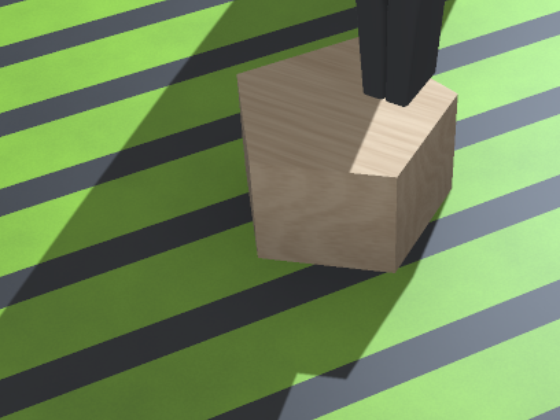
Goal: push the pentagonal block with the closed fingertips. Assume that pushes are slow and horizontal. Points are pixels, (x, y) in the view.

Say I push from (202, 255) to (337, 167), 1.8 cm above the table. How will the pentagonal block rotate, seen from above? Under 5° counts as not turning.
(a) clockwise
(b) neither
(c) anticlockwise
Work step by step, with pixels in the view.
In the view, it goes mostly right.
The center of mass is at (340, 155). Projected to the push's height, it's at (340, 162).
The push's line passes through the center of mass.
Pushing right, through the center of mass, slides it with almost no turn.
Answer: b
